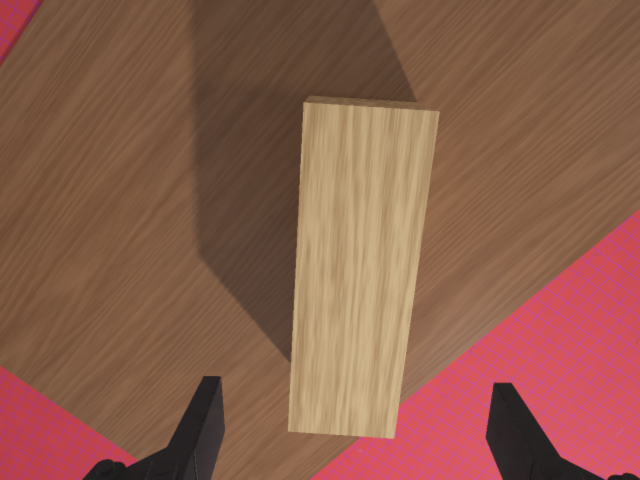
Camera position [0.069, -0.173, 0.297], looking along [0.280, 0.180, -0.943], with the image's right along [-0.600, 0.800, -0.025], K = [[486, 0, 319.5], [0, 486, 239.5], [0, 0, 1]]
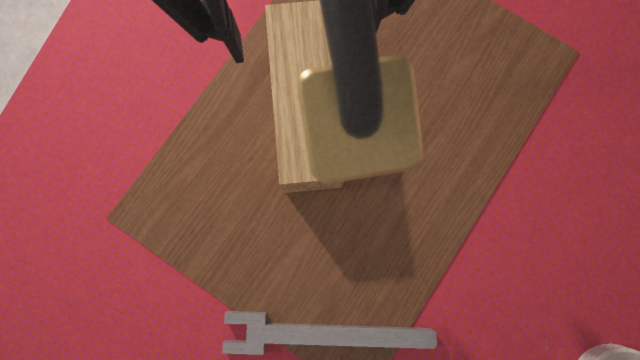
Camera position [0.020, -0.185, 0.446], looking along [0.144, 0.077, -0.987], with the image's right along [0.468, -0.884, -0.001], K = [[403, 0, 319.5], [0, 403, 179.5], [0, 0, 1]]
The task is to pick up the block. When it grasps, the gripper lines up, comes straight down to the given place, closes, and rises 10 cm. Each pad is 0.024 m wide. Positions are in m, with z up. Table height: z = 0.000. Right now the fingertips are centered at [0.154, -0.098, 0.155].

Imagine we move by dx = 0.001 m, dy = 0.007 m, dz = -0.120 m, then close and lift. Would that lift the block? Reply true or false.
true

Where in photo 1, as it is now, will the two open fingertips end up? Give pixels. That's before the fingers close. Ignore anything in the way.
[275, 279] and [435, 282]

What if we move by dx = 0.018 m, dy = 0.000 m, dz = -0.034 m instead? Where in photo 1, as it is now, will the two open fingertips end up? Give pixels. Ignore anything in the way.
[217, 380] and [435, 385]

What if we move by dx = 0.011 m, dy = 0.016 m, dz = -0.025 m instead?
[252, 402] and [480, 408]

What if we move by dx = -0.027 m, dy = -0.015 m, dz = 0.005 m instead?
[225, 336] and [517, 343]

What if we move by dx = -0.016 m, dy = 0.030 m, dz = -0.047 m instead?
[319, 346] and [530, 350]

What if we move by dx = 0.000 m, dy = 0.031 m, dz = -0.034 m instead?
[298, 389] and [517, 394]

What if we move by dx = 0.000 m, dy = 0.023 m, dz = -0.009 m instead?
[278, 419] and [526, 425]

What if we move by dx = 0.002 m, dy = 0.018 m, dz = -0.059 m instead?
[279, 345] and [476, 349]

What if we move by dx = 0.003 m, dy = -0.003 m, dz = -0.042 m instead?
[234, 343] and [449, 347]
